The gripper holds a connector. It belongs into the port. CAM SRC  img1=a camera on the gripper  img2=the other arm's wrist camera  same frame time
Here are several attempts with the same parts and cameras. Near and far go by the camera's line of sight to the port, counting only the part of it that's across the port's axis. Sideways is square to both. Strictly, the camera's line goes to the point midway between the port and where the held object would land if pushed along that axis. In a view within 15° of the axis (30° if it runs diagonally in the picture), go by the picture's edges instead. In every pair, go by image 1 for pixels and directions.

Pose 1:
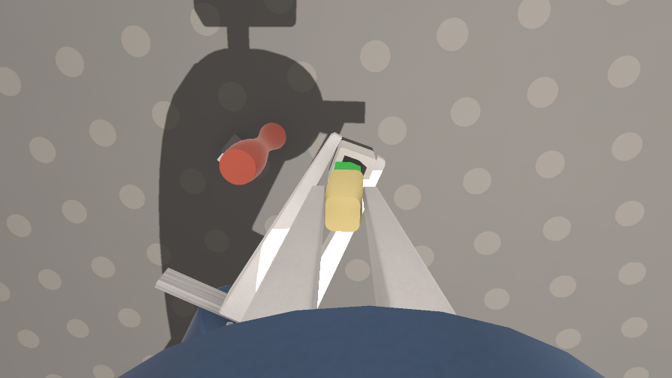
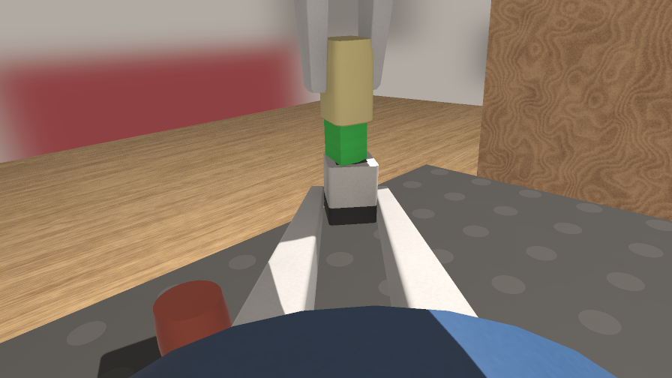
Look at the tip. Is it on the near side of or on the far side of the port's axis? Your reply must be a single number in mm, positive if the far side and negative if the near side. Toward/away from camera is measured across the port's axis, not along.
1

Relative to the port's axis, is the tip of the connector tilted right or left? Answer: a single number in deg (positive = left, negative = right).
-4

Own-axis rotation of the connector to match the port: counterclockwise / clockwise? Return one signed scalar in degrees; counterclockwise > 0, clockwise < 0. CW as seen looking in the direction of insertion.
-19

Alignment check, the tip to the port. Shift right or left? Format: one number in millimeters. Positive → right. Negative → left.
2

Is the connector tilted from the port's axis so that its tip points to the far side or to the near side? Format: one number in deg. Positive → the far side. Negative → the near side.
-3

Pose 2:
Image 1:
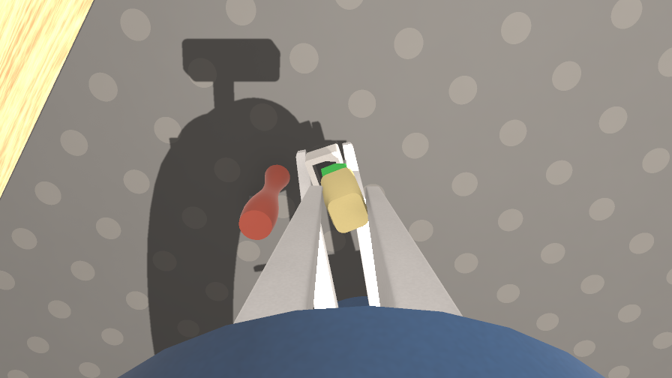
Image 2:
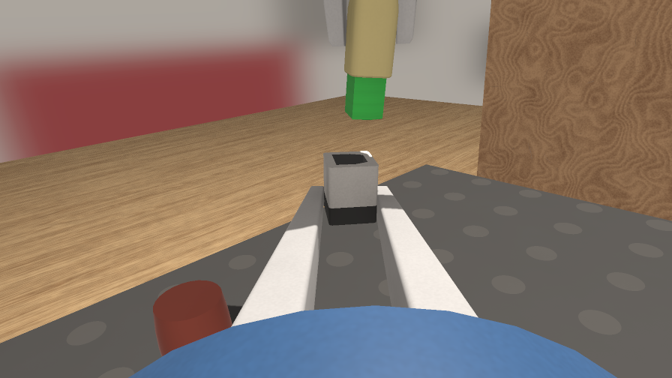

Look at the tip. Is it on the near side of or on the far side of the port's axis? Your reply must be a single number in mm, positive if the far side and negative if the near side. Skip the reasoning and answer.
-4

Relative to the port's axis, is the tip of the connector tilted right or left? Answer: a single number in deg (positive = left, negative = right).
3

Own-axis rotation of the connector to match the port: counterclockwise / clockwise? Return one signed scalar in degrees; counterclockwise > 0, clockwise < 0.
-3

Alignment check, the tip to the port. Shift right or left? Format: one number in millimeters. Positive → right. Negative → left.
-5

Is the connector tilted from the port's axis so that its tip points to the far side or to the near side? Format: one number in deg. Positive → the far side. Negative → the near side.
-1

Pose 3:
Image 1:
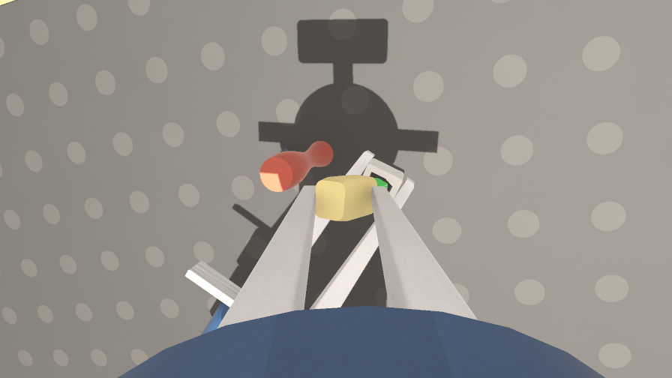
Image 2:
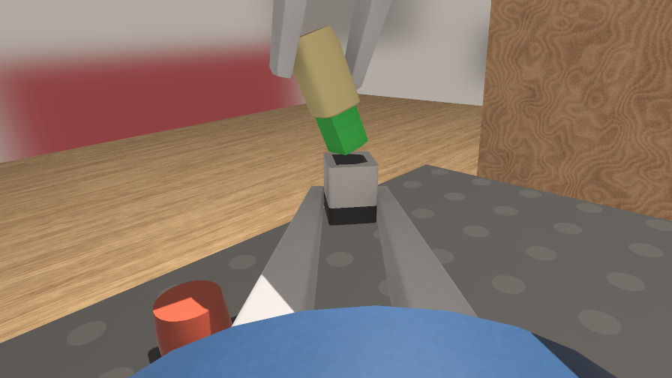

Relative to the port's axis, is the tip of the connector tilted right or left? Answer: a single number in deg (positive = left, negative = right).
-21

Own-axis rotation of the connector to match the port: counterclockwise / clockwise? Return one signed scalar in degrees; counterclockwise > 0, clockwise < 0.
-23

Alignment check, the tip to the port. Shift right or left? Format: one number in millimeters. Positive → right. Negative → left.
0

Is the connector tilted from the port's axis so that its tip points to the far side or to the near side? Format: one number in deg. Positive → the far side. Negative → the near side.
1

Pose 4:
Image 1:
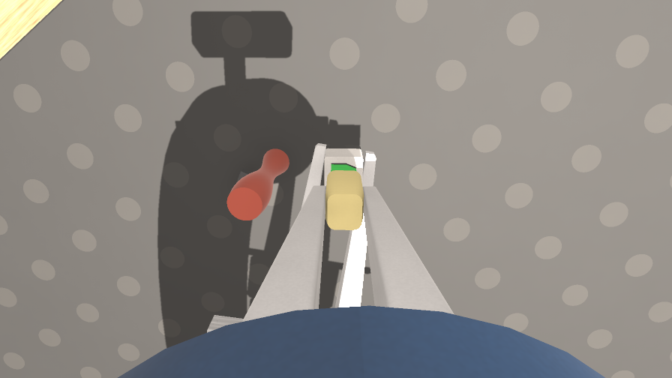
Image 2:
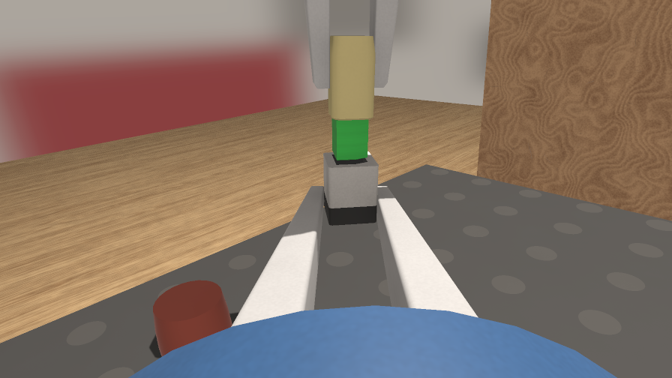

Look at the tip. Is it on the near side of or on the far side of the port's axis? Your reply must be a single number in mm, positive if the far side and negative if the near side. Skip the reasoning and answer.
0

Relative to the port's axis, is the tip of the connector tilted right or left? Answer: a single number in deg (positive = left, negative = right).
0

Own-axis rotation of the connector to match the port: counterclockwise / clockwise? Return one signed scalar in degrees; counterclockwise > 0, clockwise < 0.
0

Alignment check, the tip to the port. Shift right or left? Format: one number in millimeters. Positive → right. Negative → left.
0

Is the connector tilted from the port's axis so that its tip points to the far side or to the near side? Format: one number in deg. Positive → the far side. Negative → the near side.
0
